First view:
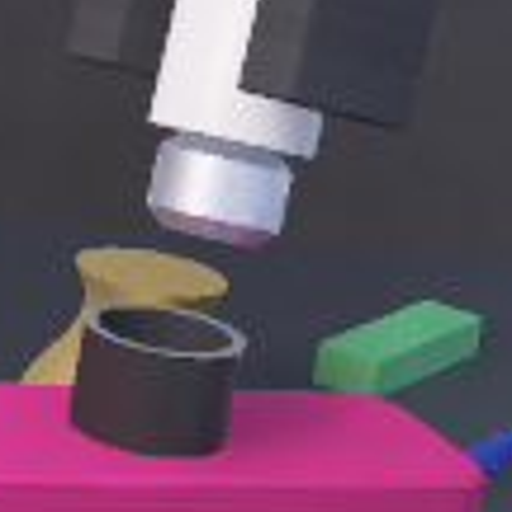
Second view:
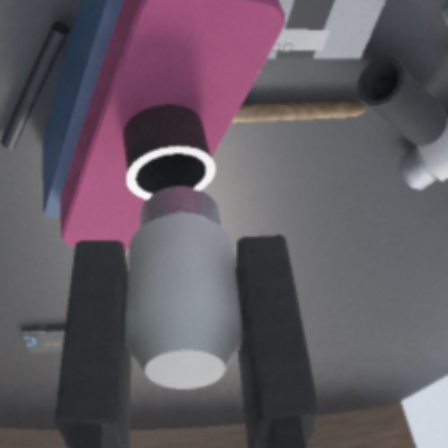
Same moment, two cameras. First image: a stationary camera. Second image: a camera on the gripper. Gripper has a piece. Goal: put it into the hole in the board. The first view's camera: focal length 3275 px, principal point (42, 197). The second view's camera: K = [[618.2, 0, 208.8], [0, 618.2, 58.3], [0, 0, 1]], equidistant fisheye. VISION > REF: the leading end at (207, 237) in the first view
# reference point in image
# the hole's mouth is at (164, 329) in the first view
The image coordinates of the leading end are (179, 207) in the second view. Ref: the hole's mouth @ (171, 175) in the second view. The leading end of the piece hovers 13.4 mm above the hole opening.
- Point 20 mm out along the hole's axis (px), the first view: (190, 194)
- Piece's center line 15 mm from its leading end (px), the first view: (232, 133)
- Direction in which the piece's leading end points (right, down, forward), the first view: [-0.23, 0.97, 0.02]
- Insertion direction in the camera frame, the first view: [-0.17, 0.95, 0.26]
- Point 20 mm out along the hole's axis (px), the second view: (183, 240)
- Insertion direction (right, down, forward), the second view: [-0.19, -0.68, 0.71]
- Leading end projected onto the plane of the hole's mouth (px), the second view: (171, 163)
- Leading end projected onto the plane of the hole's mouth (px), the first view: (190, 327)

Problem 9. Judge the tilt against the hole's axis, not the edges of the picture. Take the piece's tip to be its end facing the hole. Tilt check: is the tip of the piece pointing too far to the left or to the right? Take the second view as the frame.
right

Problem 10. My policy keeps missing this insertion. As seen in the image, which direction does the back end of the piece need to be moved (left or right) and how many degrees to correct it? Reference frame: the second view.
Right, 6.6 degrees

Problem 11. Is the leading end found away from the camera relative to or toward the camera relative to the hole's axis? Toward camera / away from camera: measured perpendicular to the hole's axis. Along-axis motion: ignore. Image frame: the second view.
Toward

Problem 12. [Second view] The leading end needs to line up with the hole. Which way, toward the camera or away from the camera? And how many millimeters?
Away, 5.0 mm

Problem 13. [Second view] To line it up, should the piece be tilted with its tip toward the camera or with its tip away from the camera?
Tilt it 12.8° with its tip toward the camera.
